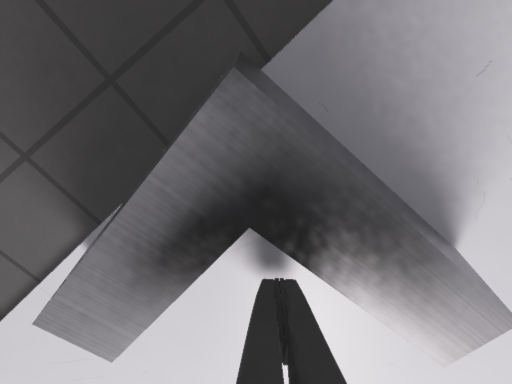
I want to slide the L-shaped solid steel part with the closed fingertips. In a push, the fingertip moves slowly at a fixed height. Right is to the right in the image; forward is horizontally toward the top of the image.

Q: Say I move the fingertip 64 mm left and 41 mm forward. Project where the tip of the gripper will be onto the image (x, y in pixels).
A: (70, 187)

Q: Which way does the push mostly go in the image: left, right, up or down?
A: left

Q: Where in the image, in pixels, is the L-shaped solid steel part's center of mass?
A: (269, 226)

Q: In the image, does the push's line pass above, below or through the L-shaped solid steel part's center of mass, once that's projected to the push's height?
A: Below it

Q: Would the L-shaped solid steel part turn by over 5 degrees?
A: Yes
